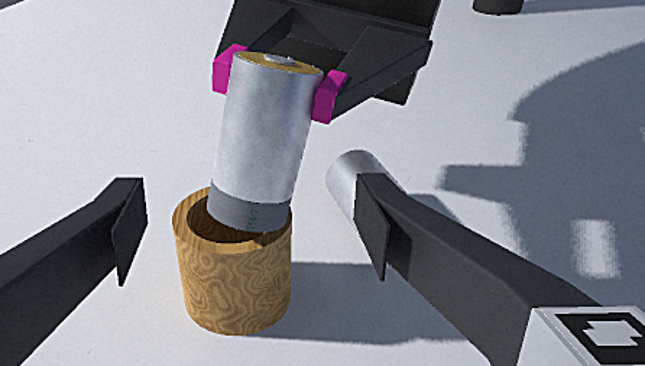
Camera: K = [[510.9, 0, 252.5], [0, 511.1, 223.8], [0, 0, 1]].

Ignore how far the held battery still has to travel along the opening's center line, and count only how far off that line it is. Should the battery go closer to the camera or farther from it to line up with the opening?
Farther
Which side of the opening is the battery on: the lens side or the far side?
the lens side
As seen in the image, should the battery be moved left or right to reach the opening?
Left
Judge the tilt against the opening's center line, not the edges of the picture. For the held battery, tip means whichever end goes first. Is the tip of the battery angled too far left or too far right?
Too far left
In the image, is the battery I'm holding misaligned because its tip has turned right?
No
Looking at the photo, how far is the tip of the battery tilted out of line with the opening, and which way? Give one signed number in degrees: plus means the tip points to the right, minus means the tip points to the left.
-14°
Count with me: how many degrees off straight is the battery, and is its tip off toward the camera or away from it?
10 degrees, toward the camera.
